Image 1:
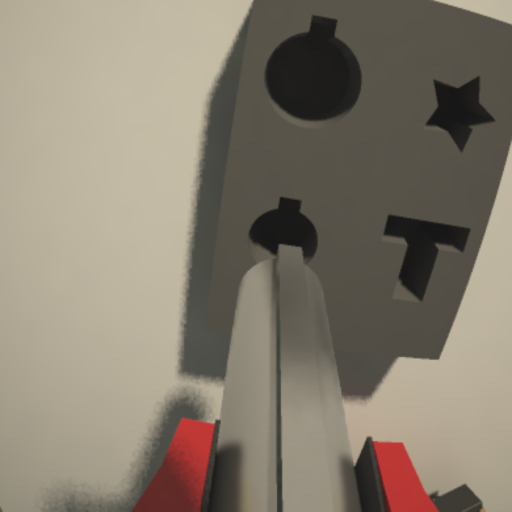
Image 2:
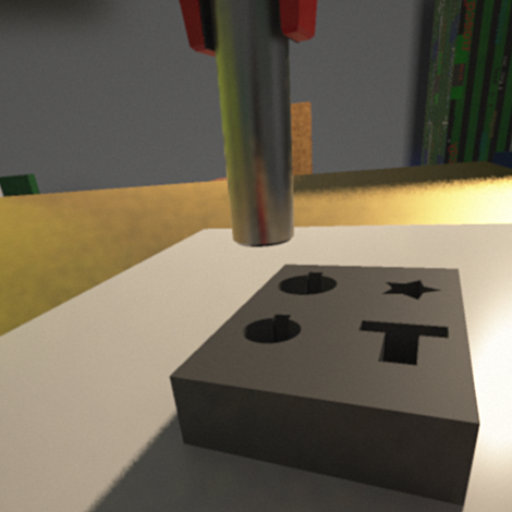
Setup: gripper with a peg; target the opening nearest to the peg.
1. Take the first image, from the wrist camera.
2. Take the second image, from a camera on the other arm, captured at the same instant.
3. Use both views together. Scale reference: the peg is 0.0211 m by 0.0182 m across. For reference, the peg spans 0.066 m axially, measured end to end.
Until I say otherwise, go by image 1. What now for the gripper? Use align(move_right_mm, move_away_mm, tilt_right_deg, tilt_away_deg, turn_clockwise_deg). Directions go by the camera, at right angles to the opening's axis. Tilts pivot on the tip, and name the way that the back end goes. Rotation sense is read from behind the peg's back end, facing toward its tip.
align(0.4, 0.2, -1, 0, 0)
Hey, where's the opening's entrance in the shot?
(282, 241)
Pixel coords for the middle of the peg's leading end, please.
(280, 293)
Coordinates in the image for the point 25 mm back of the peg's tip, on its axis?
(281, 365)
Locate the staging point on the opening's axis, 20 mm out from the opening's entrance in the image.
(282, 274)
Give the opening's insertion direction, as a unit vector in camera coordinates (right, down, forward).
[0.00, -0.31, 0.95]
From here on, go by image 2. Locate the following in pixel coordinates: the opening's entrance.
(271, 329)
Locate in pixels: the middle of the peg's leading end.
(263, 240)
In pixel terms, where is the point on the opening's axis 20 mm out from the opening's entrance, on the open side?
(267, 271)
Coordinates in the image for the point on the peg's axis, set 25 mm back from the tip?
(257, 147)
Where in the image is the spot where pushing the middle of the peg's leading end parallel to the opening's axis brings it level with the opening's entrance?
(270, 329)
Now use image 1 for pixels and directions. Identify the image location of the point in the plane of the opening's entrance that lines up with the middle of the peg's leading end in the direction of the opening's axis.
(281, 241)
